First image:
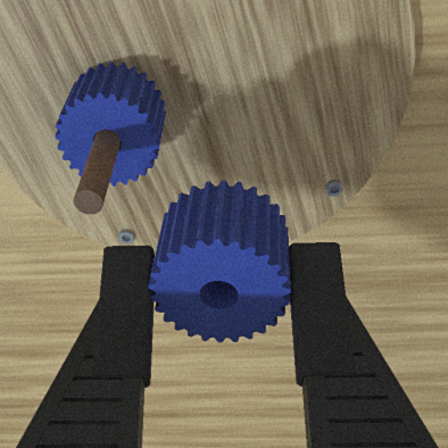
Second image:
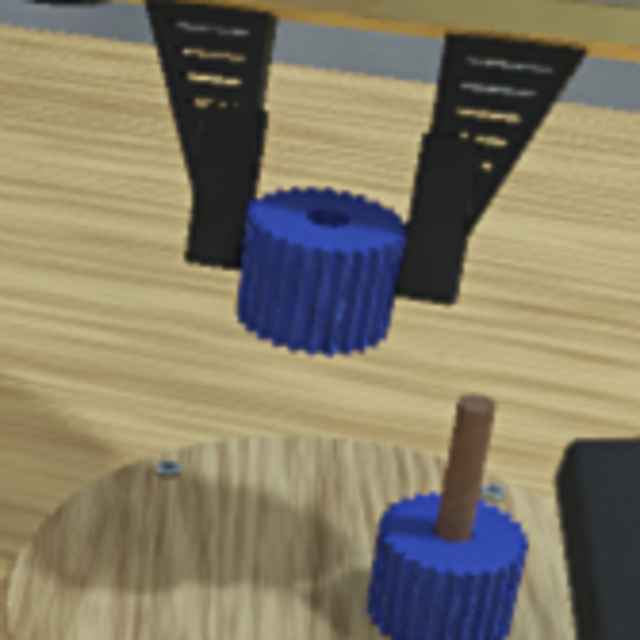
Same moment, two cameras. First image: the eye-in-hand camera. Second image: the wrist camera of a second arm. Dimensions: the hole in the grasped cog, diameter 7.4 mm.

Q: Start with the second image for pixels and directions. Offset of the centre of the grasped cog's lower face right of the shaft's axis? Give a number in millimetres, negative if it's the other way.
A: -29.8

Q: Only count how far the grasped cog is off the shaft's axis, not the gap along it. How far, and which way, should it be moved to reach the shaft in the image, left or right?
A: 29.8 mm right

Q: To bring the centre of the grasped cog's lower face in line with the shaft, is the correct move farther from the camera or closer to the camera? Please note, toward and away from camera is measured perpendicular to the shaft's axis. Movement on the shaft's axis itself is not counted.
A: Closer

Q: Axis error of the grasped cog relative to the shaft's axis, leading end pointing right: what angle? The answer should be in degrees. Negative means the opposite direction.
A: -2

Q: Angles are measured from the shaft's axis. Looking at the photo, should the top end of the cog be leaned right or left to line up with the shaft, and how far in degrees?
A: Left, 2°
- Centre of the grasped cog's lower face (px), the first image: (224, 233)
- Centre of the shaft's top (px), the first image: (88, 202)
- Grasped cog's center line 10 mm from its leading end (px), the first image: (221, 264)
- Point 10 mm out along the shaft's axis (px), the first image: (79, 230)
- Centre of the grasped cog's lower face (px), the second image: (312, 319)
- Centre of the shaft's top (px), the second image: (477, 402)
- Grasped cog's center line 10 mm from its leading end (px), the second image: (320, 267)
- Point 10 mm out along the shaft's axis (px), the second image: (486, 350)
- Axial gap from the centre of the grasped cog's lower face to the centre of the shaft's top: 8.4 mm
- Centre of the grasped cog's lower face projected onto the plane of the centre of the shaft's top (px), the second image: (307, 361)
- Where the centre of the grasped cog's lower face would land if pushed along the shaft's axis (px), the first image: (225, 210)
